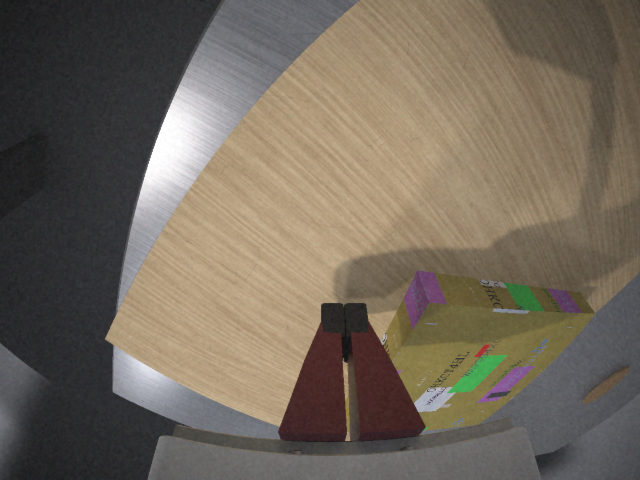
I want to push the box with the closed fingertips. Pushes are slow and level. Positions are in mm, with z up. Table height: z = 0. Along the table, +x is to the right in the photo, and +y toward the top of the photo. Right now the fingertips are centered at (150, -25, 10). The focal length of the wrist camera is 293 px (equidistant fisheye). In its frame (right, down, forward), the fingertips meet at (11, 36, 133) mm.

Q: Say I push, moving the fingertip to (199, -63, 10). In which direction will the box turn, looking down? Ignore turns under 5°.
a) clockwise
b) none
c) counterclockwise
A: b

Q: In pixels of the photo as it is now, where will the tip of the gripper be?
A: (421, 358)

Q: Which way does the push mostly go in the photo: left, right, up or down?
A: right

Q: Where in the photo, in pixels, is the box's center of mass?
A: (461, 376)
